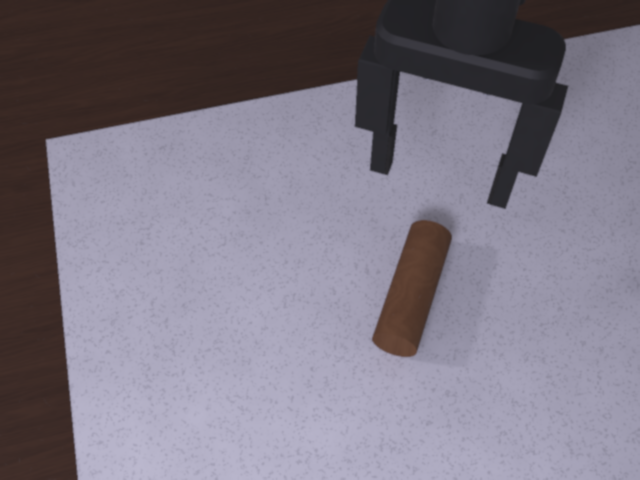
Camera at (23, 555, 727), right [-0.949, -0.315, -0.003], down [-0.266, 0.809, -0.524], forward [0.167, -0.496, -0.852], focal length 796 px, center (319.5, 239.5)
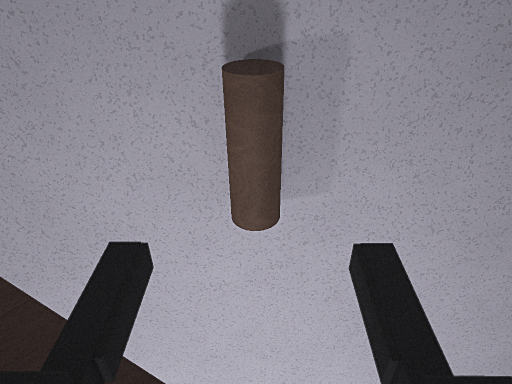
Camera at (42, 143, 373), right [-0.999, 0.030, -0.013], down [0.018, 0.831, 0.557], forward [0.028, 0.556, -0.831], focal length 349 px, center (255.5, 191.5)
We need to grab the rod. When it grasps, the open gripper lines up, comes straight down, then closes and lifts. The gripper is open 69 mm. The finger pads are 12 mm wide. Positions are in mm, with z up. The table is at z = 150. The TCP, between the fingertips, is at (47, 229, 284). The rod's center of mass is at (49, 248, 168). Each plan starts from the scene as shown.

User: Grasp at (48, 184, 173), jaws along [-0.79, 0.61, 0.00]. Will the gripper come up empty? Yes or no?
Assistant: Yes

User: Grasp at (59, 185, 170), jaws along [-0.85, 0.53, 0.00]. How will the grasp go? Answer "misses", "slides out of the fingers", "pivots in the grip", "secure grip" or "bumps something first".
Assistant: bumps something first

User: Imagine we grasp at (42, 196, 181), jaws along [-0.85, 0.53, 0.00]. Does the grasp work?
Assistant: No.

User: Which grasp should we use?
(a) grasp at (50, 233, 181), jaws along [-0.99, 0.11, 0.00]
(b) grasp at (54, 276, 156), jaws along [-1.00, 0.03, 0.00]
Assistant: (b)

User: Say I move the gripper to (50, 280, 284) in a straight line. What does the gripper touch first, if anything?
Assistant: Nothing

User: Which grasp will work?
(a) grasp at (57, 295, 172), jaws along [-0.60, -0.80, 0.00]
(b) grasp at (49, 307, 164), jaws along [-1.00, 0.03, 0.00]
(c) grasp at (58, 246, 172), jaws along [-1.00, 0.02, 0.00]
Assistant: (c)
